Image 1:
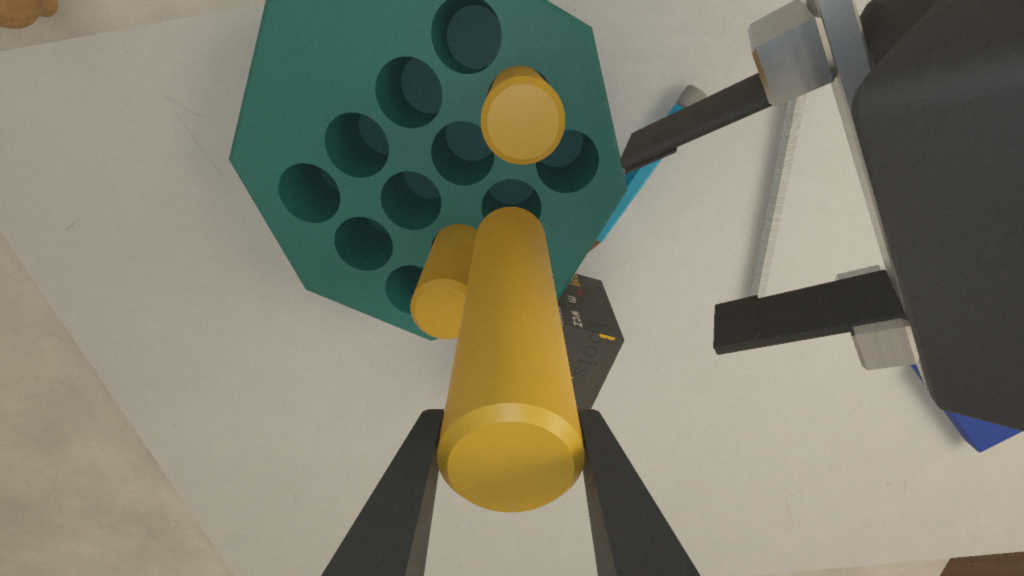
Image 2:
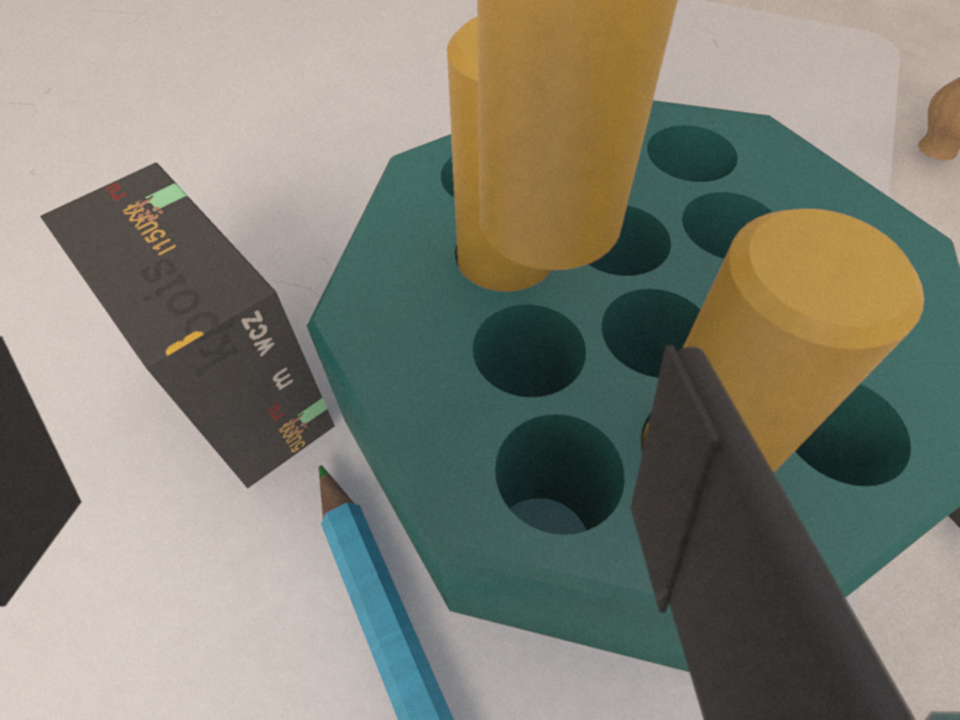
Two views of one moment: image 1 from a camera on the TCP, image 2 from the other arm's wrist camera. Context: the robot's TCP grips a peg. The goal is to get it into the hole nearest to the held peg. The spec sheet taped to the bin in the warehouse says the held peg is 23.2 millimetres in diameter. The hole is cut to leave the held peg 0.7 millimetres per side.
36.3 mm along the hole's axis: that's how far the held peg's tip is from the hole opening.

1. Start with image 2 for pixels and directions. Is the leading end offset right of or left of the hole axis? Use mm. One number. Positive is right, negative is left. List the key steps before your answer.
Leading end at (549, 225), hole at (529, 348)
Gap along the axis ≈ 36.3 mm
Pushed straight in, it lands at (534, 350)
Its miss has a component of 5.6 px right
Scale that way ≈ 4.64 px/mm
Offset = 5.6 / 4.64 = 1.2 mm
Answer: 1.2
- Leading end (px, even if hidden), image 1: (510, 238)
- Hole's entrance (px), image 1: (511, 208)
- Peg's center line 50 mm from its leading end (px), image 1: (510, 312)
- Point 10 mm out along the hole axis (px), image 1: (511, 216)
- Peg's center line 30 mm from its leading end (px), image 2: (569, 49)
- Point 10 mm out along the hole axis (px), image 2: (532, 320)
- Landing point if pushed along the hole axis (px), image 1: (510, 205)

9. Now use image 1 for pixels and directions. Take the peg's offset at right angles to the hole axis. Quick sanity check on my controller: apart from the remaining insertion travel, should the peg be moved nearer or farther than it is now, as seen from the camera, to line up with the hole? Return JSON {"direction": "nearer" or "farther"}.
{"direction": "farther"}

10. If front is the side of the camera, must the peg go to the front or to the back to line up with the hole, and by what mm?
To the back, 1.2 mm.
